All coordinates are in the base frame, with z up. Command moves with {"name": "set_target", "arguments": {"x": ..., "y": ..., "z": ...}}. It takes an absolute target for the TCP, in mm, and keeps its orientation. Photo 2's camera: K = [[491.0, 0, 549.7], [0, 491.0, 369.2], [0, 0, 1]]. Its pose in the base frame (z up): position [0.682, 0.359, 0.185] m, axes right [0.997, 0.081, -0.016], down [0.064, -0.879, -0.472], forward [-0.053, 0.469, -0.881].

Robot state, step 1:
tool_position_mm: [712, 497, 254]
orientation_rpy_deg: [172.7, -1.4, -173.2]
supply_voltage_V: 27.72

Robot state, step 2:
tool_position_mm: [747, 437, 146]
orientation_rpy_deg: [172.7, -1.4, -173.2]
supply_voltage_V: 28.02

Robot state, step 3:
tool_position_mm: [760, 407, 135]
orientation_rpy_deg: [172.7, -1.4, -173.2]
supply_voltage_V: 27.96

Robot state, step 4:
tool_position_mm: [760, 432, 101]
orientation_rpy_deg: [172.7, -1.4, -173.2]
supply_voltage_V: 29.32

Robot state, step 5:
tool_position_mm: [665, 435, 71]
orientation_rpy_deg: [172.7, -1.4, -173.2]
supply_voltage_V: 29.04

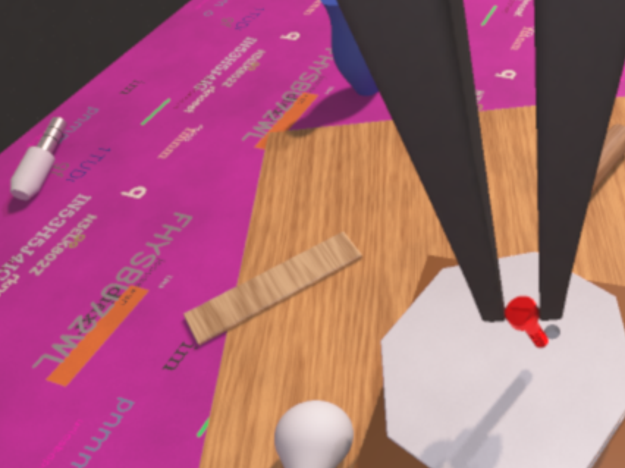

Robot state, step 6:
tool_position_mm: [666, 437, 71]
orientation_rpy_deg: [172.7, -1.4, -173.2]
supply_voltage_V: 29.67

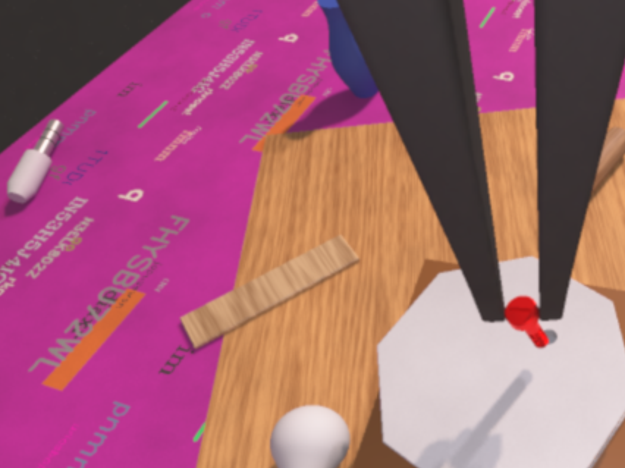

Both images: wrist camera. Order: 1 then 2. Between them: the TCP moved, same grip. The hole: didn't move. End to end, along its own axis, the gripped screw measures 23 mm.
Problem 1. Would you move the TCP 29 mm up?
{"name": "set_target", "arguments": {"x": 666, "y": 437, "z": 100}}
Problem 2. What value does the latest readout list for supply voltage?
29.67 V
